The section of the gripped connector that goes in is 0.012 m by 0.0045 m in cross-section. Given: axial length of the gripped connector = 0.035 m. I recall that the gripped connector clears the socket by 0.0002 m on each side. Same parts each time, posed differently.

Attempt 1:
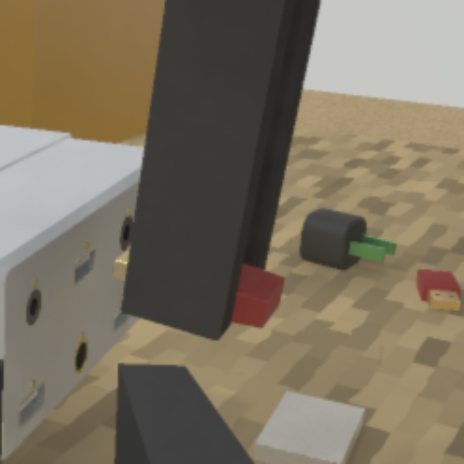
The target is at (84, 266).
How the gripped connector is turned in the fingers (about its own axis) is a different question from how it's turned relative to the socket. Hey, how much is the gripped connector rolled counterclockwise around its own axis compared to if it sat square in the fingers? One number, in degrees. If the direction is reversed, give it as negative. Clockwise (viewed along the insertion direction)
0.0

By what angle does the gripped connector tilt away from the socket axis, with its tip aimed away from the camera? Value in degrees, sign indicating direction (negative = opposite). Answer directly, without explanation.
0.1

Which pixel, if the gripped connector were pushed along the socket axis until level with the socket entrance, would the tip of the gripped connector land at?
(85, 253)

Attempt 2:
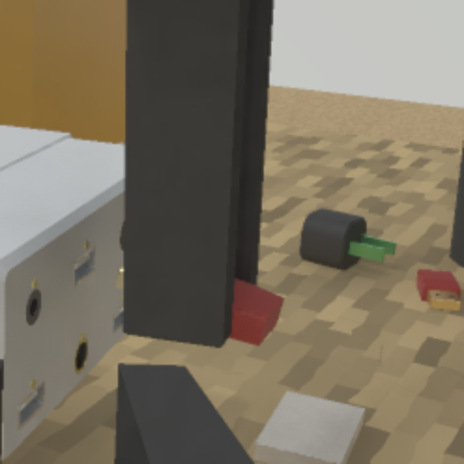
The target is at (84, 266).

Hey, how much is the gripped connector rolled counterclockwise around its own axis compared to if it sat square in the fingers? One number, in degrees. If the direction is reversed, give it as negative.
0.5

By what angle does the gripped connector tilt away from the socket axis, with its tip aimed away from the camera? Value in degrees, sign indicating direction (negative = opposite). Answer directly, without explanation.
0.2

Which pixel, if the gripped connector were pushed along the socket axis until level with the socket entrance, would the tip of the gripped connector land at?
(90, 264)

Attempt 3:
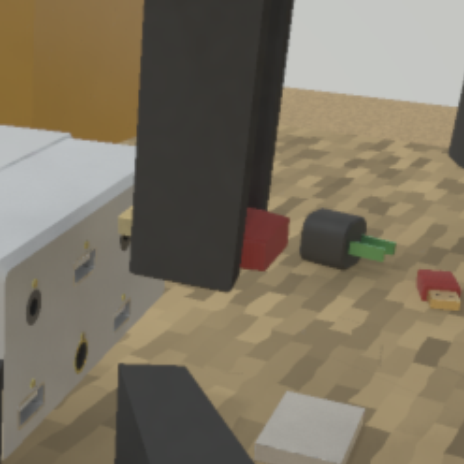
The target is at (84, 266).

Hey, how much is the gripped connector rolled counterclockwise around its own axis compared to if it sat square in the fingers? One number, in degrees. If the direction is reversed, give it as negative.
-0.1

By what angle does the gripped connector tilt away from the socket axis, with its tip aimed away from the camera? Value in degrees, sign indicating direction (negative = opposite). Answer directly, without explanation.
6.9

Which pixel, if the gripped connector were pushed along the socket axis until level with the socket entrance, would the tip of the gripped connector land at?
(97, 210)

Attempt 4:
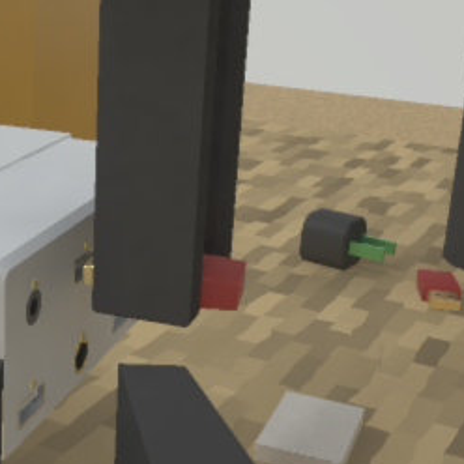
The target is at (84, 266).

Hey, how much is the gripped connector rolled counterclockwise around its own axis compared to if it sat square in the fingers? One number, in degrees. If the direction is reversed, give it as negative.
0.0

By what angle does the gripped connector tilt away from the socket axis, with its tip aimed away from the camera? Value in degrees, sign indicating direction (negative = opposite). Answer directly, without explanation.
-7.3

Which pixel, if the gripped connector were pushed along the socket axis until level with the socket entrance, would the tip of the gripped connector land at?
(85, 266)

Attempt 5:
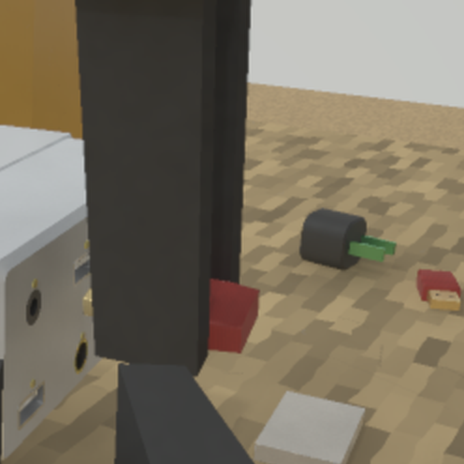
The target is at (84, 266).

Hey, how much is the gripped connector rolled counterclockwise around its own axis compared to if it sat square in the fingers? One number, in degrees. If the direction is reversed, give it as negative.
0.0

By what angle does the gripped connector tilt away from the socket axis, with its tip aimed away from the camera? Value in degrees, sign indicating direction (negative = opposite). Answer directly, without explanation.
0.0

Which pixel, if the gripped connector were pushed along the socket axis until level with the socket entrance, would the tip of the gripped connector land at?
(65, 287)

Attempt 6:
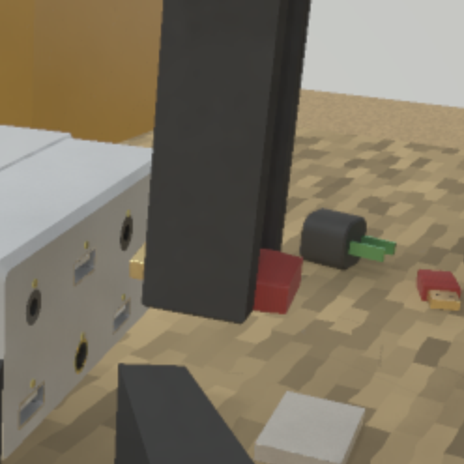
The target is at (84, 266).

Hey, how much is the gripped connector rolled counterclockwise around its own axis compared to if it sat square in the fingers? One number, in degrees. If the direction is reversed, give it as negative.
9.1

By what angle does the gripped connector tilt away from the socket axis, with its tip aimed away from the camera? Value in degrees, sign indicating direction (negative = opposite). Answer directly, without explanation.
-0.2

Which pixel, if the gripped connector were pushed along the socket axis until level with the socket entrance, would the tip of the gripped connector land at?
(85, 249)

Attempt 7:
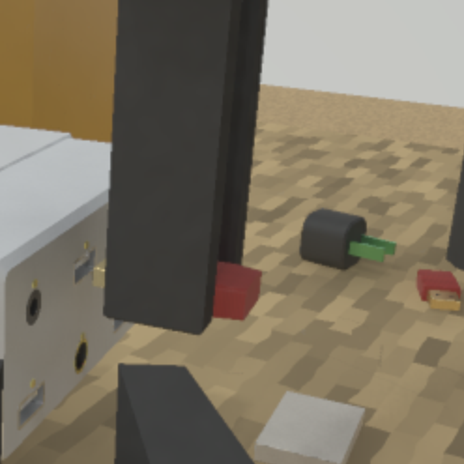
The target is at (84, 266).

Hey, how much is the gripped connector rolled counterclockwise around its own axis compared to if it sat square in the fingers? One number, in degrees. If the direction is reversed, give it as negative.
0.0

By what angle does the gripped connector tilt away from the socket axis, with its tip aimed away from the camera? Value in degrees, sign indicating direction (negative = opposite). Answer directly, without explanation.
0.0

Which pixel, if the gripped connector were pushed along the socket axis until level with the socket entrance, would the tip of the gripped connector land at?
(84, 266)
